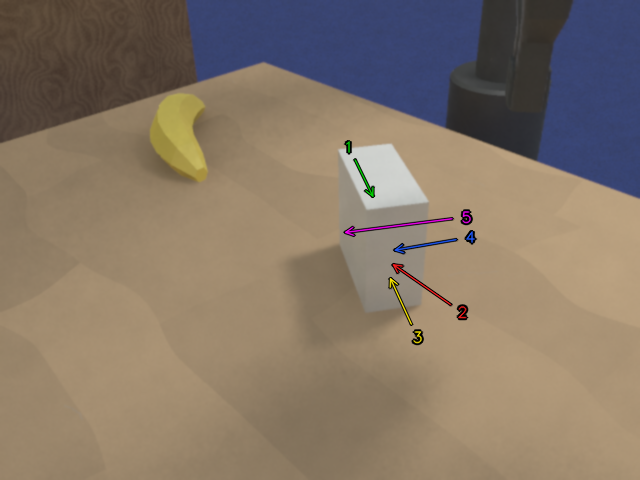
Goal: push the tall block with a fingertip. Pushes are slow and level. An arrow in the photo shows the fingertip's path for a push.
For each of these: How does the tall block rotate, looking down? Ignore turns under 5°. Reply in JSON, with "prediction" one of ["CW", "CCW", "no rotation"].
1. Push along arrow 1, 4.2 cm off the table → {"prediction": "no rotation"}
